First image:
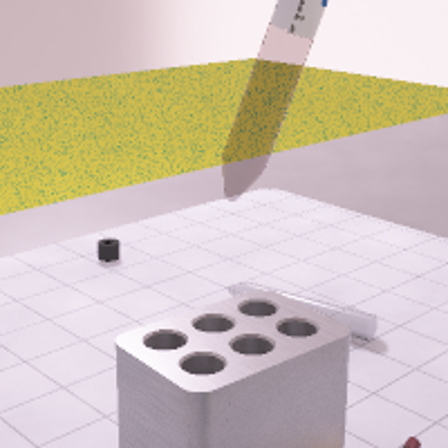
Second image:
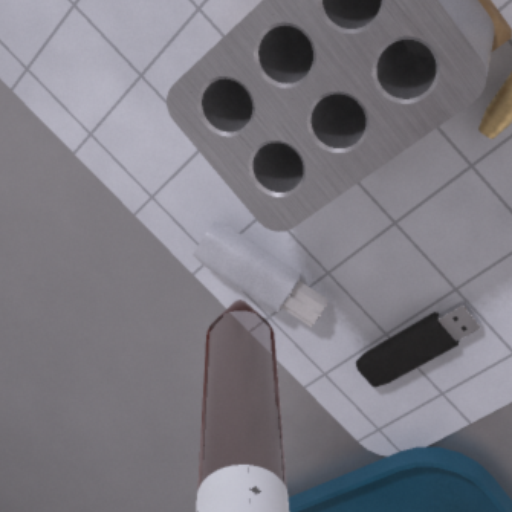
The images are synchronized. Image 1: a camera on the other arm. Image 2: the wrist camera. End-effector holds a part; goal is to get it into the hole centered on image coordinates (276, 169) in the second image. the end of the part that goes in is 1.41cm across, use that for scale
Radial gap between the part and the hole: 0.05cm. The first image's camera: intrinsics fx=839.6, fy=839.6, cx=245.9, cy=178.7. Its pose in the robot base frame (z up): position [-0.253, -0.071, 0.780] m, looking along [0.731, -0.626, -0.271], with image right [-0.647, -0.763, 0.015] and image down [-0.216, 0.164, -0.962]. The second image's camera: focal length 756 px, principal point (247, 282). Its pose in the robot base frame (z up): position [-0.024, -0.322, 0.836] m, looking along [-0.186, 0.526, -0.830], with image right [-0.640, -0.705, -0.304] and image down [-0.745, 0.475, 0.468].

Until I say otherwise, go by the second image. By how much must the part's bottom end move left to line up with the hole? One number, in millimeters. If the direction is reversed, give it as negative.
9.2

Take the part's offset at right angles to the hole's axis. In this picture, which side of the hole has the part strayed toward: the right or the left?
It has strayed toward the right.

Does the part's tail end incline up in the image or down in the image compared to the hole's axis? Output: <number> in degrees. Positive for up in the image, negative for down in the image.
-1.0

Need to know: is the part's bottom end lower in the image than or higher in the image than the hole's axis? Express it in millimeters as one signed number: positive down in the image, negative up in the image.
8.4

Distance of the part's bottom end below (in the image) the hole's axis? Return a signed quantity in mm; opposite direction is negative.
8.4

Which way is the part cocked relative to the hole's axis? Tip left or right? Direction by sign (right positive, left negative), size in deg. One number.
-18.6
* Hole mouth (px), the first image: (202, 362)
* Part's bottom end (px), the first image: (230, 199)
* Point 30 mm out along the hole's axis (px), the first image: (203, 282)
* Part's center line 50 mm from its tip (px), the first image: (284, 49)
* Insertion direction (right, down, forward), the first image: [-0.02, 0.96, 0.27]
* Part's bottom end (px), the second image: (240, 306)
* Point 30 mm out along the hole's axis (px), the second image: (244, 210)
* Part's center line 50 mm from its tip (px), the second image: (242, 470)
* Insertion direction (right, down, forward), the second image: [0.30, -0.47, 0.83]
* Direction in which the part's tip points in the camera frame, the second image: [-0.02, -0.51, 0.86]
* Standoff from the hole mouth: 61.8 mm
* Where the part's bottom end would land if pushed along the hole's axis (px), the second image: (307, 200)
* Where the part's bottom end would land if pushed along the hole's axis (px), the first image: (228, 375)
